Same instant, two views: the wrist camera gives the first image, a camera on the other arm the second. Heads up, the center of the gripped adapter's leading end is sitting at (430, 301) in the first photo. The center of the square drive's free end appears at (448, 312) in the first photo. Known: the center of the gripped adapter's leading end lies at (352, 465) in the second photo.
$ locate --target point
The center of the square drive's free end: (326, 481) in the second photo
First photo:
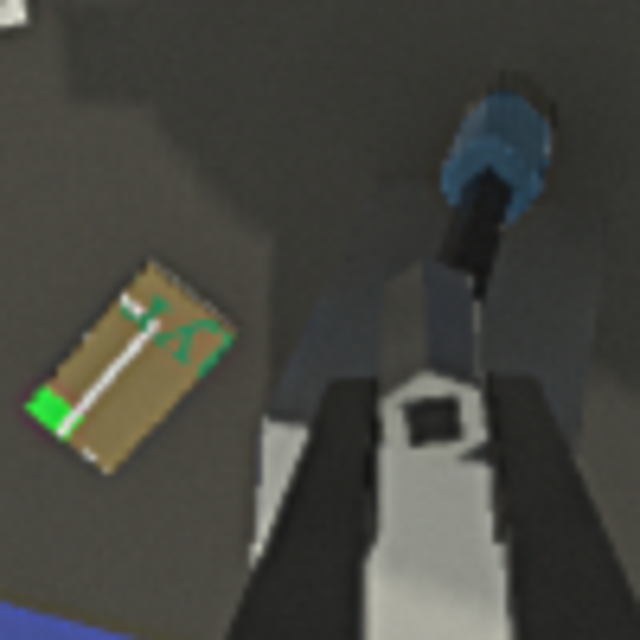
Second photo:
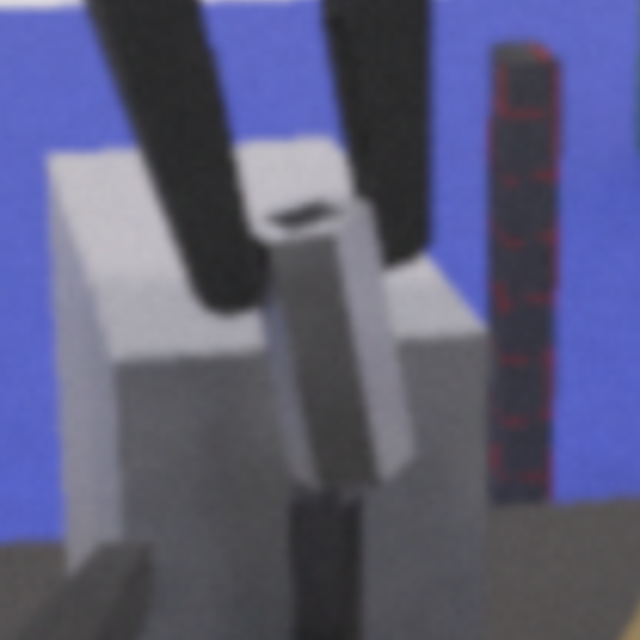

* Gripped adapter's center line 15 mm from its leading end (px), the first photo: (432, 360)
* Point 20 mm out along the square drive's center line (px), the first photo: (424, 387)
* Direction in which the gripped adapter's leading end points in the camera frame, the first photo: [-0.02, -0.53, 0.85]
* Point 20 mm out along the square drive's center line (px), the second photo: (325, 308)
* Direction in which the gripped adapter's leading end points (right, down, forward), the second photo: [0.17, 0.95, 0.24]
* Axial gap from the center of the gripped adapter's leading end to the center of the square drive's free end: 2.8 mm
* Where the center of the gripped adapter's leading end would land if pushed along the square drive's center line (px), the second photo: (352, 489)
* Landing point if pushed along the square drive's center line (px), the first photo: (434, 292)

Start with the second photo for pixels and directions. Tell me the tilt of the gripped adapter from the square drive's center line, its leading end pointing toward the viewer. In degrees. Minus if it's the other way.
-2

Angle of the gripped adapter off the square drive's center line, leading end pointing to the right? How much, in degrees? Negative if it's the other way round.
9

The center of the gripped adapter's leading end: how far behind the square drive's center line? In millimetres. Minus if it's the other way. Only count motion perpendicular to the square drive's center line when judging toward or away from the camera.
-2.1

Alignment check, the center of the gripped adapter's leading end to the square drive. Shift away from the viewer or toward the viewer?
Away
